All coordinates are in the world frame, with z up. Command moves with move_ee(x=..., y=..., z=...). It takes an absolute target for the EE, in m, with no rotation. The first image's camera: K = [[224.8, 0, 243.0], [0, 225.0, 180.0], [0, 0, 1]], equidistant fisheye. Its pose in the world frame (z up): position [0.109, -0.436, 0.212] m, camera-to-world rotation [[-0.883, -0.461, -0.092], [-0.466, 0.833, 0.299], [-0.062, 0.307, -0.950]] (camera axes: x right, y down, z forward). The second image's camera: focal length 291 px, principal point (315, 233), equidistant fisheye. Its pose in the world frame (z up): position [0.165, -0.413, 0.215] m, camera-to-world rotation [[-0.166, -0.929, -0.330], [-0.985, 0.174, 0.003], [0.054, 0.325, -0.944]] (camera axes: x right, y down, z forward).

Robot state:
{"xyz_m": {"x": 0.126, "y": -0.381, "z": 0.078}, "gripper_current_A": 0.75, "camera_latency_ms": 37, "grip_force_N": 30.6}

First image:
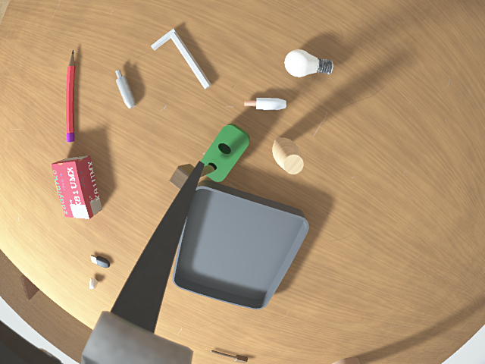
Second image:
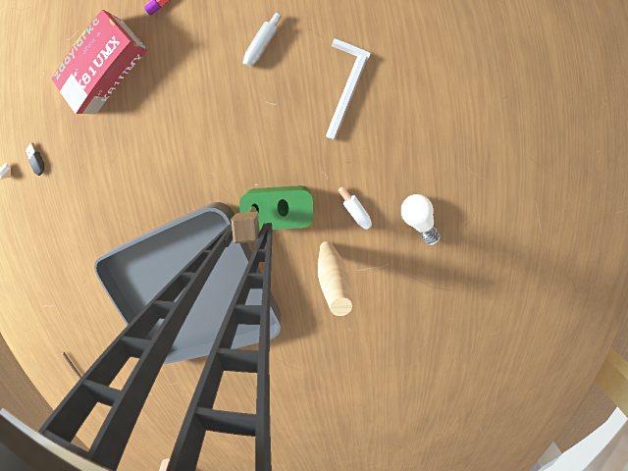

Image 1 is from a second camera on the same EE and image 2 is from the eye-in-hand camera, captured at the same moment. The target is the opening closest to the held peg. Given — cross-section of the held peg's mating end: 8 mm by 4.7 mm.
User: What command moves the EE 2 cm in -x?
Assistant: move_ee(x=0.106, y=-0.381, z=0.078)
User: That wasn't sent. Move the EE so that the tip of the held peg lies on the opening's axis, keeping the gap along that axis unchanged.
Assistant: move_ee(x=0.126, y=-0.381, z=0.078)
